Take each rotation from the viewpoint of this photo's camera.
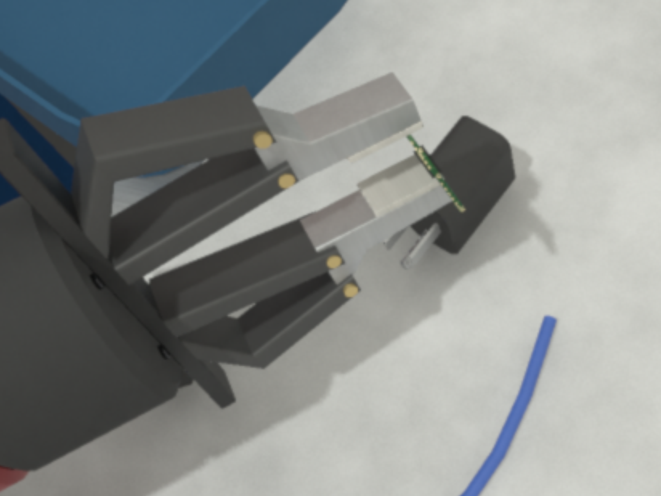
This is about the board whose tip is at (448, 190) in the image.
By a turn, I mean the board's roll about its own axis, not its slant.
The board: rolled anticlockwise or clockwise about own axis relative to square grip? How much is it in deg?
Anticlockwise, 12°
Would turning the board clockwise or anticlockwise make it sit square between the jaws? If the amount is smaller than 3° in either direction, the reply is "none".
Clockwise
